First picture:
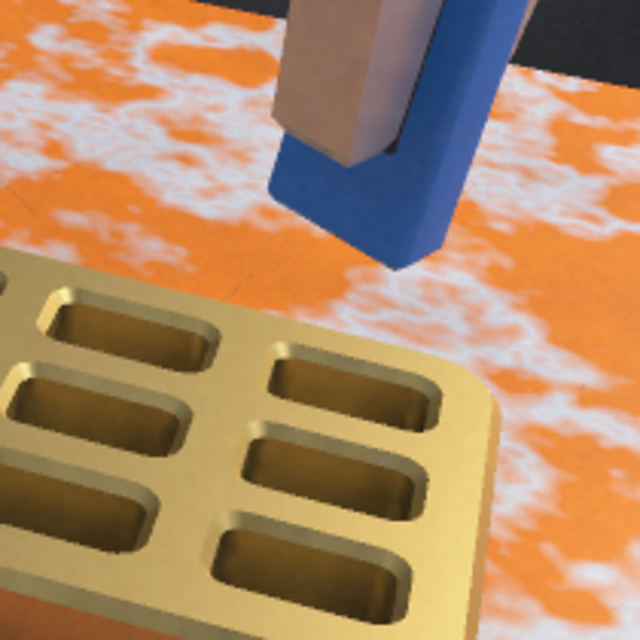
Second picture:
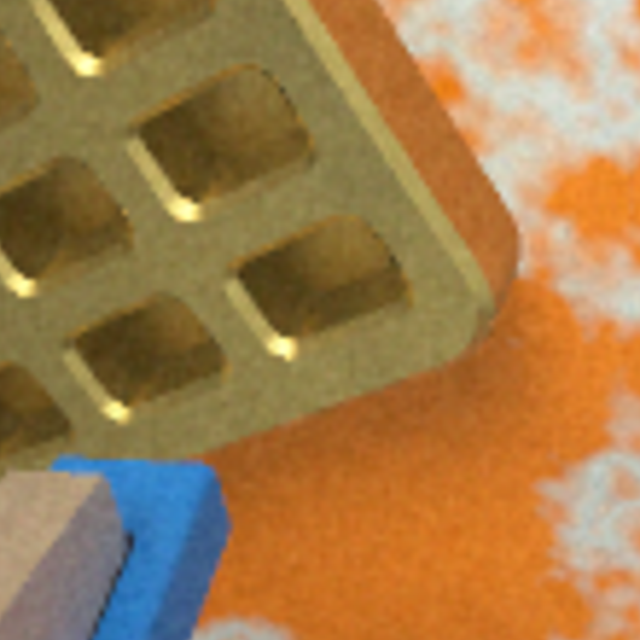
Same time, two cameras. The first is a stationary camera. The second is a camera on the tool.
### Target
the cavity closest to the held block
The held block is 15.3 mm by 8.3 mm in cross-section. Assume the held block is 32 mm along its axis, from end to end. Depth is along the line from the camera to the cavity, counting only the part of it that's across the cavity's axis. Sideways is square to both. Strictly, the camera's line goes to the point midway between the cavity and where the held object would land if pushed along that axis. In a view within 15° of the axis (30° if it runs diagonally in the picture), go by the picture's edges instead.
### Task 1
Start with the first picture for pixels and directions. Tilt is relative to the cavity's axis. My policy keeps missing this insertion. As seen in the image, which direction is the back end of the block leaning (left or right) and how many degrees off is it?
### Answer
Right, 5 degrees
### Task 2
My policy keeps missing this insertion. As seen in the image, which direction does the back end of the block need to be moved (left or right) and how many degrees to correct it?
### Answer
Left, 5 degrees
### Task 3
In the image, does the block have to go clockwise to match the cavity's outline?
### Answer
No.
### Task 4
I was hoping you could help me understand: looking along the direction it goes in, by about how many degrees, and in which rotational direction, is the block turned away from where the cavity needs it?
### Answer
26° clockwise
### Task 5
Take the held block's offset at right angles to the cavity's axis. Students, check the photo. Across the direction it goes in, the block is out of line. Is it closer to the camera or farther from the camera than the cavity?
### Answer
Farther
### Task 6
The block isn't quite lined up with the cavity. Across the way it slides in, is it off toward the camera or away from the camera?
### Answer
away
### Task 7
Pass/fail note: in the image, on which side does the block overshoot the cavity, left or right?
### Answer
Left
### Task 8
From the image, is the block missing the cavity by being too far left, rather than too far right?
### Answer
Yes
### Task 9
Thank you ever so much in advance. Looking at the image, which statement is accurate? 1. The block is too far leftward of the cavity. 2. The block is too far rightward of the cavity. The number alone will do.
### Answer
1
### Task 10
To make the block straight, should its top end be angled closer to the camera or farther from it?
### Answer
It should be angled farther from the camera.
